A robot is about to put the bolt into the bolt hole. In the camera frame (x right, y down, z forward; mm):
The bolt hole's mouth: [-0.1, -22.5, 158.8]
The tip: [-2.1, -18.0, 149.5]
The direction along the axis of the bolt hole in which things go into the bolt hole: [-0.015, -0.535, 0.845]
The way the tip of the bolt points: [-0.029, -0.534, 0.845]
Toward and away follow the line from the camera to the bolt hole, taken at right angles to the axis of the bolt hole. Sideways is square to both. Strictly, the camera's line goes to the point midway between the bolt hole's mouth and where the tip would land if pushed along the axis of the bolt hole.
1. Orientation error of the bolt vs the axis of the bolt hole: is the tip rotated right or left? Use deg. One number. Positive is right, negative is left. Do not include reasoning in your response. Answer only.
-1
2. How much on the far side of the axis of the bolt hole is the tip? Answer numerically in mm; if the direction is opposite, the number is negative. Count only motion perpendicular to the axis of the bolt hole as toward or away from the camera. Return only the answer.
-1.3
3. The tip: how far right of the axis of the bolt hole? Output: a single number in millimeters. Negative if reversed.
-2.1
